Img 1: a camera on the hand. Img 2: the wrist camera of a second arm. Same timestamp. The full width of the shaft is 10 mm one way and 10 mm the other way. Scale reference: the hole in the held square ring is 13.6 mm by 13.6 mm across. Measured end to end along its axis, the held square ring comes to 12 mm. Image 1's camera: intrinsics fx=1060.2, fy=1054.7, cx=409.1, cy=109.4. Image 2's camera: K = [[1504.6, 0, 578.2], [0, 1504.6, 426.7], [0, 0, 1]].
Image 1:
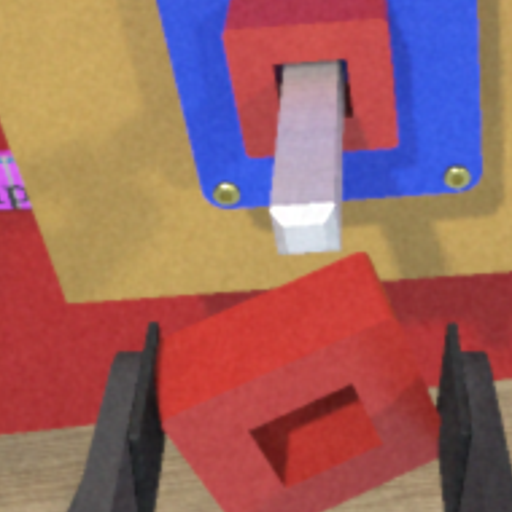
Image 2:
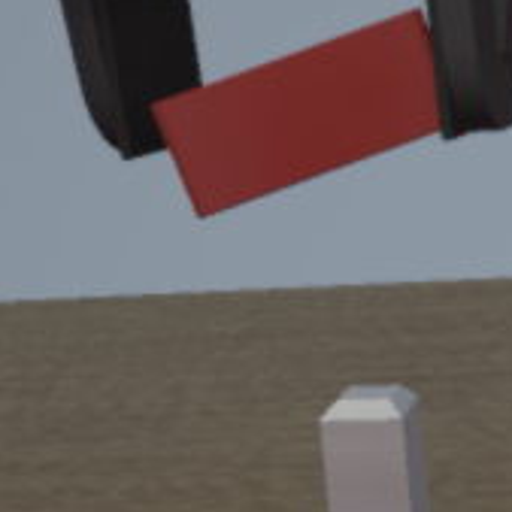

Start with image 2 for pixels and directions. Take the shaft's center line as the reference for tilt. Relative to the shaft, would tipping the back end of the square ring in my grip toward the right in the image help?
Yes

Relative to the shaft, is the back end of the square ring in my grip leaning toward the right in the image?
No

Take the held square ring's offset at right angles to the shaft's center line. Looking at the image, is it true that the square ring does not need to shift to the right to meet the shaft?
No

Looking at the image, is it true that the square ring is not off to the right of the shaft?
Yes

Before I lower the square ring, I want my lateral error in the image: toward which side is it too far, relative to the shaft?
The left.

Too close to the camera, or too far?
Too close.

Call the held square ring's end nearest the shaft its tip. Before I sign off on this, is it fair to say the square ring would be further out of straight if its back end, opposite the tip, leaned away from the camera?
Yes
